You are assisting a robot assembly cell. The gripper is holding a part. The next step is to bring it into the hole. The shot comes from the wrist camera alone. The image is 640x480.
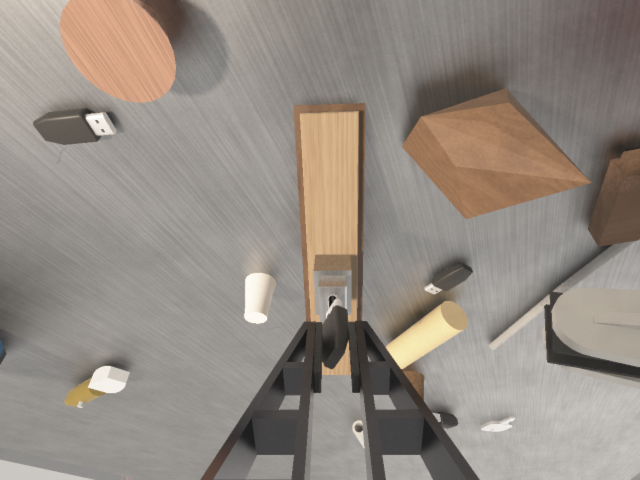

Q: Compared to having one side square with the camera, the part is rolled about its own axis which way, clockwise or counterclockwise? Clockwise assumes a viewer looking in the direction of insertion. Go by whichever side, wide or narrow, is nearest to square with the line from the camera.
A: Clockwise
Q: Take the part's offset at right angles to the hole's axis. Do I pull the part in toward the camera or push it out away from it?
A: Push it out away from the camera, 1.3 mm.
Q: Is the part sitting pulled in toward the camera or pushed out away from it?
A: Pulled in toward the camera, 1.3 mm.
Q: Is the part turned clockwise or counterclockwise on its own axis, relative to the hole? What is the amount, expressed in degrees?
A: Clockwise, 30 deg
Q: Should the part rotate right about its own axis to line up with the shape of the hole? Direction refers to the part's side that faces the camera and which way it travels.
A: No
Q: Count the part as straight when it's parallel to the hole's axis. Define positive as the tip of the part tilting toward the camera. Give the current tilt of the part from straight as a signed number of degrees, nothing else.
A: -2
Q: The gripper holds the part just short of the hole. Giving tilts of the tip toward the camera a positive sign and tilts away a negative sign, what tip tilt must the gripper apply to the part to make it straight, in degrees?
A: +2°
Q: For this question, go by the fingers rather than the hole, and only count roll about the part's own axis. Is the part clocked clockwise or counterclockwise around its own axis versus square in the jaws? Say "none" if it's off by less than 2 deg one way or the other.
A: Clockwise
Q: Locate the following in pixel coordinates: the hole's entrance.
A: [332, 305]
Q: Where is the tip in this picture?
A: [333, 307]
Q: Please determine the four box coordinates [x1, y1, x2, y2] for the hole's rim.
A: [328, 295, 336, 315]
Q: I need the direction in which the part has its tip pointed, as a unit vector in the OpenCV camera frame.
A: [0.03, -0.38, 0.92]
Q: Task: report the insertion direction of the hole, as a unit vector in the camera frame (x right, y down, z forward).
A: [0.03, -0.42, 0.91]
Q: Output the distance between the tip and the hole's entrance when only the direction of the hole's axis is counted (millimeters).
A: 3.0 mm
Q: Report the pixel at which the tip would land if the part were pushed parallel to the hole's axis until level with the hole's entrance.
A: [333, 302]
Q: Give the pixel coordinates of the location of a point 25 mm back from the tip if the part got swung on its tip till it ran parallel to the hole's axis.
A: [333, 358]
